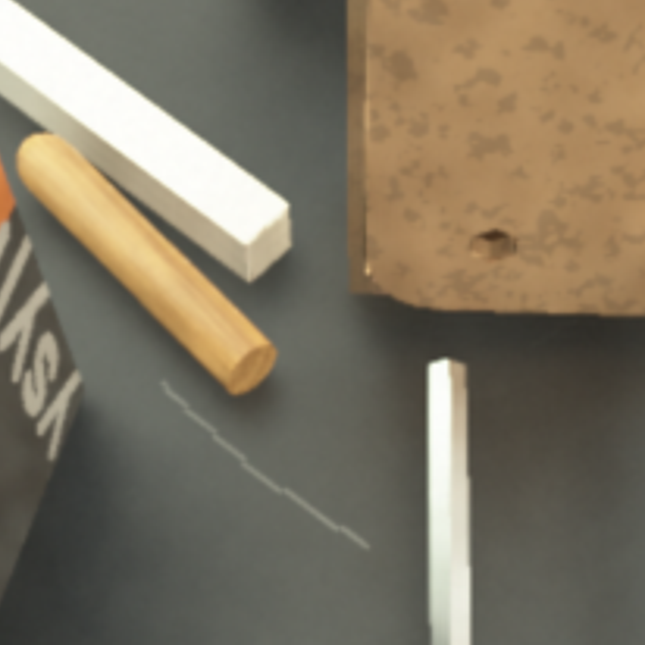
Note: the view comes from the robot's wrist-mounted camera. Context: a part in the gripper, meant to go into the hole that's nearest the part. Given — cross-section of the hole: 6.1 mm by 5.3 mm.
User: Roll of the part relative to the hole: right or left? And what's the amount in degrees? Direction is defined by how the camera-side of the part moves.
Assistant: Can't tell exactly from this view: probably between 4° left and 24° right. I'd look again from closer, or from another side.

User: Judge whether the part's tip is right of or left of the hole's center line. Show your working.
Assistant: Leading end at [447, 368], hole at [493, 245]
Gap along the axis ≈ 12.5 mm
Pushed straight in, it lands at [446, 287]
Its miss has a component of 47.6 px left
Scale that way ≈ 7.8 px/mm
Offset = 47.6 / 7.8 = 6.1 mm
Answer: left

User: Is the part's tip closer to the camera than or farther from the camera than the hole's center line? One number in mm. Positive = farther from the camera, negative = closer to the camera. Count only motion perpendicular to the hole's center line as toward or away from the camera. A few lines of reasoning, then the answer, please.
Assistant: Leading end at [447, 368], hole at [493, 245]
Gap along the axis ≈ 12.5 mm
Pushed straight in, it lands at [446, 287]
Its miss has a component of 40.4 px farther from the camera
Scale that way ≈ 4.83 px/mm
Offset = 40.4 / 4.83 = 8.4 mm
Answer: 8.4
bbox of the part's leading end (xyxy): [429, 358, 465, 379]
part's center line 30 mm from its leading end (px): [449, 586]
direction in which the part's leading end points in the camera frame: [0.00, -0.92, 0.38]
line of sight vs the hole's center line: 52°
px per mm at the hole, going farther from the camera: 5.1
